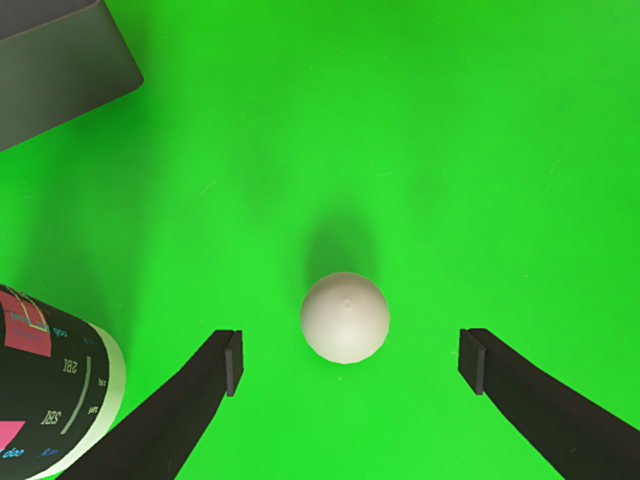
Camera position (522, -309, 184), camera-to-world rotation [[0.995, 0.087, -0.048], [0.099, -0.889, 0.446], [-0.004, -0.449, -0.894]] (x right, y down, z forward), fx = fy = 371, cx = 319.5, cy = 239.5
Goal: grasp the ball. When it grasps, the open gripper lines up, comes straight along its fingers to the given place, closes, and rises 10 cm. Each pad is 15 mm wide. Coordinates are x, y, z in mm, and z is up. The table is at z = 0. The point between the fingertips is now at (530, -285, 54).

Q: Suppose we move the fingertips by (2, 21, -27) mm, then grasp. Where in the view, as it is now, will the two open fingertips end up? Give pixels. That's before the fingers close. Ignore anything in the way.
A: (269, 311) and (439, 310)

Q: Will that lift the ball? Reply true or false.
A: true

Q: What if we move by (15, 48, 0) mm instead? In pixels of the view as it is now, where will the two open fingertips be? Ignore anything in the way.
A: (304, 230) and (488, 229)

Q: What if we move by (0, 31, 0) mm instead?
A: (259, 266) and (452, 265)
